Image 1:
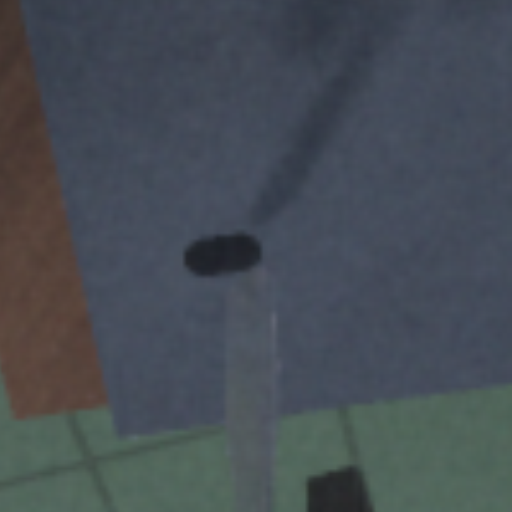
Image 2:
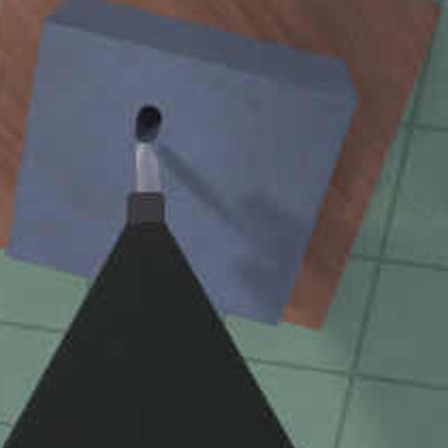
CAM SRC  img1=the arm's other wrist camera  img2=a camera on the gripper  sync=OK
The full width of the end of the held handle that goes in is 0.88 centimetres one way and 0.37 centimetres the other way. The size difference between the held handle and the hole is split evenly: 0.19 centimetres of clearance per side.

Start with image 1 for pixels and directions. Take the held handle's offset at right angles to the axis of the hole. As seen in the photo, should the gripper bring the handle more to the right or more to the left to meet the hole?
It should bring it more to the left.
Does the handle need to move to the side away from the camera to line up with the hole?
Yes
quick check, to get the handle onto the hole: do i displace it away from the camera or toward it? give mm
away from the camera, 2 mm
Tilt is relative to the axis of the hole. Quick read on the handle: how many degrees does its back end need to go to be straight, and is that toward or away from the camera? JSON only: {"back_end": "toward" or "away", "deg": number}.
{"back_end": "away", "deg": 8}
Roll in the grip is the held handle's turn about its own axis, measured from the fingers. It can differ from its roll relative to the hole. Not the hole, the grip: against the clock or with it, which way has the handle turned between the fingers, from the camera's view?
against
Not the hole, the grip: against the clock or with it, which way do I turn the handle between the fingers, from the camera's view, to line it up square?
with
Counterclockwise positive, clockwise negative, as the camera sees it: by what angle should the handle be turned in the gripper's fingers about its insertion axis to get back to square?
-28°
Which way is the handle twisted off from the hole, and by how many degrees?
Counterclockwise, 41°
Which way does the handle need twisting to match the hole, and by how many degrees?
Clockwise, 41°
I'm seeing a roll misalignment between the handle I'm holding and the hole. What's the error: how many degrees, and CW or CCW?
41° CCW
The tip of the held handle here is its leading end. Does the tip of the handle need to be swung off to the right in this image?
No.
